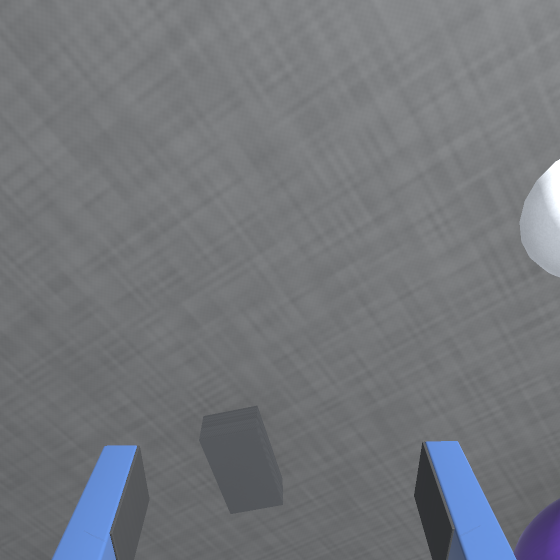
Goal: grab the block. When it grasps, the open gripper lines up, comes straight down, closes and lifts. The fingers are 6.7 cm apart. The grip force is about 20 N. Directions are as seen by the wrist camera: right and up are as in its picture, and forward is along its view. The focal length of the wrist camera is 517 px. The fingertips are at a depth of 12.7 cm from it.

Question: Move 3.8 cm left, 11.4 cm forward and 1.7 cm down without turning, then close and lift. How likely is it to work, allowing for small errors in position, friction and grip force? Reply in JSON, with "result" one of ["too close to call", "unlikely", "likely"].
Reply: {"result": "too close to call"}
